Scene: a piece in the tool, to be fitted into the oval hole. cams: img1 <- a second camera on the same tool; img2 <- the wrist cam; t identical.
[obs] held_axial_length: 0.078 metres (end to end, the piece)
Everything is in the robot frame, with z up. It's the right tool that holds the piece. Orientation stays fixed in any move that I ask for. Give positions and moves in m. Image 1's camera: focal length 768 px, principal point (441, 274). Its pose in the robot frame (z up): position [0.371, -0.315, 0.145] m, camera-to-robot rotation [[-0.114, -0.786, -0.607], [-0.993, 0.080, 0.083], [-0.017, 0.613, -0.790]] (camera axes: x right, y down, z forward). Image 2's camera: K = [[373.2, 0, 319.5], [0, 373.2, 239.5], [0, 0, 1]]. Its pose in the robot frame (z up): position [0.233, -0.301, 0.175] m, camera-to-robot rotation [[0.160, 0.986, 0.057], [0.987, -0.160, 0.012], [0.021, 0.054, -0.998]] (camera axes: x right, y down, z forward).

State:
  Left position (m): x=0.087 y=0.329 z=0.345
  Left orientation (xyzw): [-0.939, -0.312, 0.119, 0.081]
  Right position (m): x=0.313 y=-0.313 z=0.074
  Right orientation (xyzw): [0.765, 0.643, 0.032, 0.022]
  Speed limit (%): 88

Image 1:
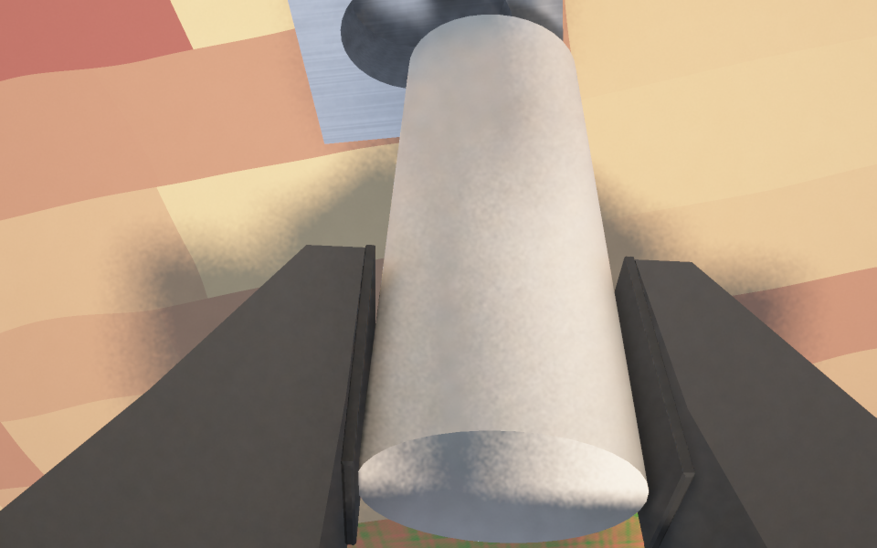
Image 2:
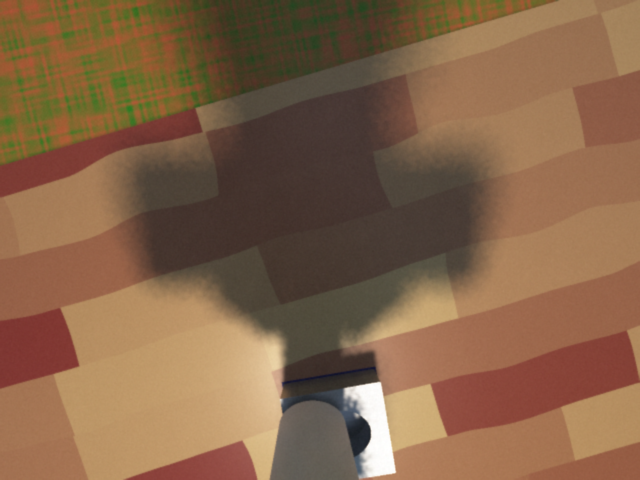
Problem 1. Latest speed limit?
88%
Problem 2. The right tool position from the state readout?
x=0.313 y=-0.313 z=0.074
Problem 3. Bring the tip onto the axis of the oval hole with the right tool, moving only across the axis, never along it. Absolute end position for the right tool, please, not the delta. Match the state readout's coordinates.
x=0.320 y=-0.303 z=0.075
